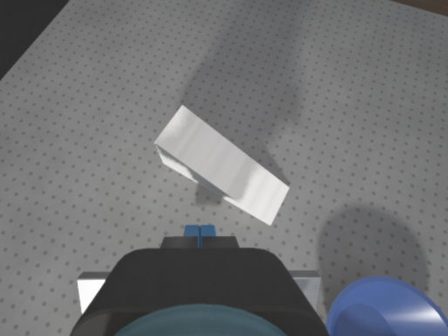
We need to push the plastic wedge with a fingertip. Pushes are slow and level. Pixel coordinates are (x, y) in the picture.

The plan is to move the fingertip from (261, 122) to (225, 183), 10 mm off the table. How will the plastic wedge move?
It slides, and turns clockwise by about 45° (seen from above).

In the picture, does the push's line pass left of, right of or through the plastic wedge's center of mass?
Right of it

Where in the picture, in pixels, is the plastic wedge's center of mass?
(210, 161)

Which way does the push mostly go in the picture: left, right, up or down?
down
